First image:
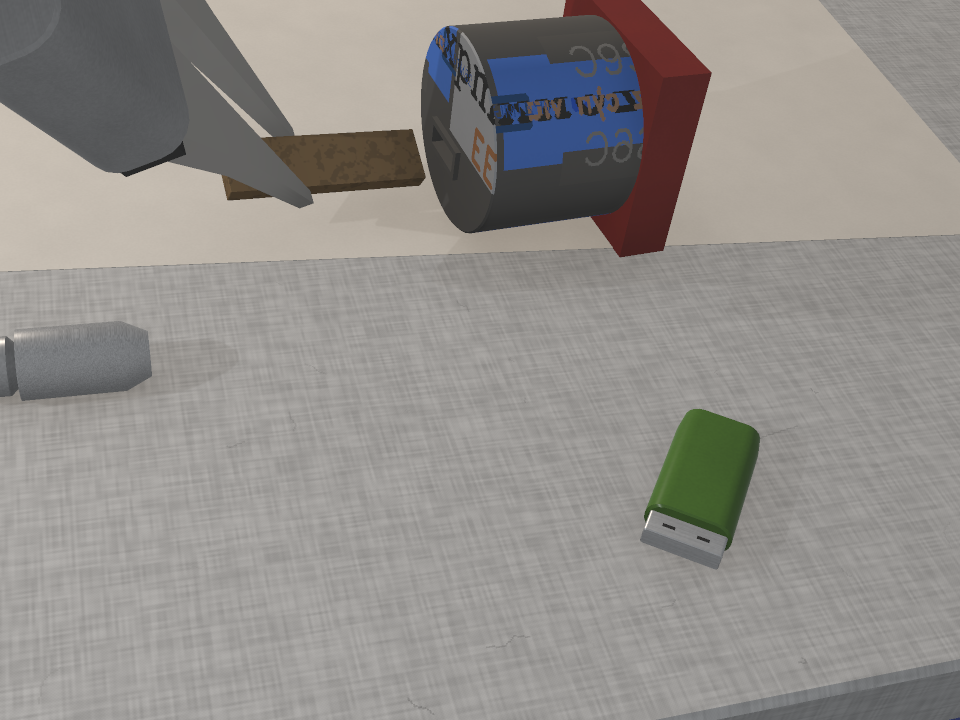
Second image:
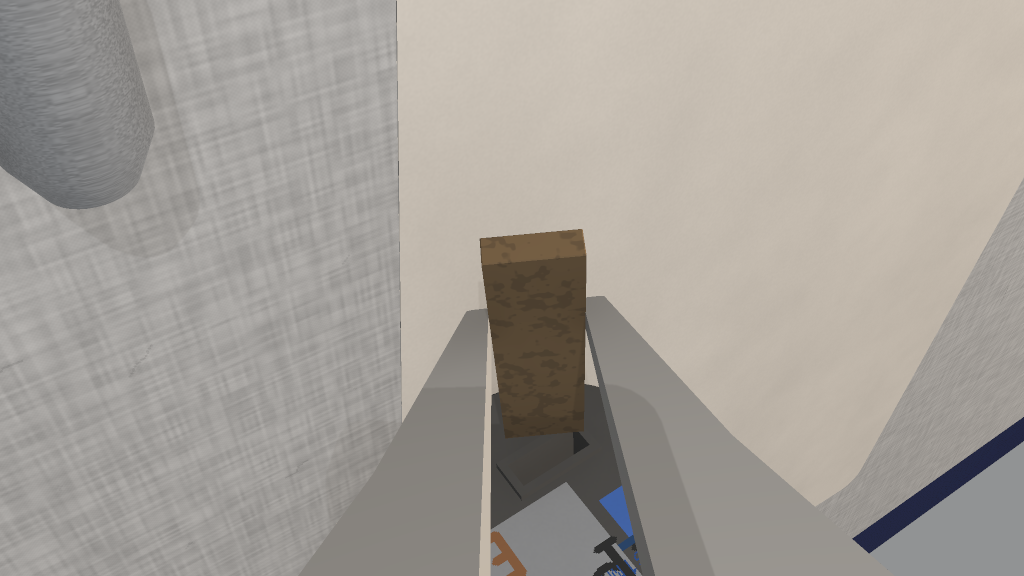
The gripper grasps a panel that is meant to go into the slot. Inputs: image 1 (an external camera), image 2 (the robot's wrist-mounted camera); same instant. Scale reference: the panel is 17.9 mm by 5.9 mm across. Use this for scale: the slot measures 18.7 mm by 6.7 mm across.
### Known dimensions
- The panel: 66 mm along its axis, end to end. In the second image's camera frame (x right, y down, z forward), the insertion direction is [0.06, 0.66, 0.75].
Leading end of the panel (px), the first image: (416, 157)
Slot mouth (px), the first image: (442, 148)
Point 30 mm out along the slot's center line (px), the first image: (355, 158)
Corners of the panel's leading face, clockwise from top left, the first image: (412, 129), (426, 177), (420, 185), (407, 137)
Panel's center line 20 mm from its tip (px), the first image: (360, 161)
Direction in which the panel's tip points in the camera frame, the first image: [0.89, -0.13, 0.44]
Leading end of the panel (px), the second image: (543, 423)
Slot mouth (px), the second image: (548, 454)
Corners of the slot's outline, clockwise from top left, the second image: (507, 465), (572, 425), (589, 444), (523, 485)
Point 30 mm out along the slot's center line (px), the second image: (544, 378)
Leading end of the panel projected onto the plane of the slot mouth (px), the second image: (544, 443)
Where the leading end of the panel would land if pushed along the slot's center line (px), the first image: (440, 154)
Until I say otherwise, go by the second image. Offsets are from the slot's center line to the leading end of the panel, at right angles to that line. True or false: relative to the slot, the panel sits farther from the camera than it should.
True
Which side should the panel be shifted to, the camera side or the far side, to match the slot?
The camera side, 3.2 mm.
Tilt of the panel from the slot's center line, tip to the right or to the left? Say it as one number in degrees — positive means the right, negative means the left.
0
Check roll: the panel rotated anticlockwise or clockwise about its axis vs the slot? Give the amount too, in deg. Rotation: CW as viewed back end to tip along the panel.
30° clockwise
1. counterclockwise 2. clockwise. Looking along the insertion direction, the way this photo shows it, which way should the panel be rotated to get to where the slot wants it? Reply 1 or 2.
1
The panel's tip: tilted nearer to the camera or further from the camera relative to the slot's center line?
Further
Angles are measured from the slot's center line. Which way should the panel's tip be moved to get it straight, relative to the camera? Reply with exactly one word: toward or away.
toward
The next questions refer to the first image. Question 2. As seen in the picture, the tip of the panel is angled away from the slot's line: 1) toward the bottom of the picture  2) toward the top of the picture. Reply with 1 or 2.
1
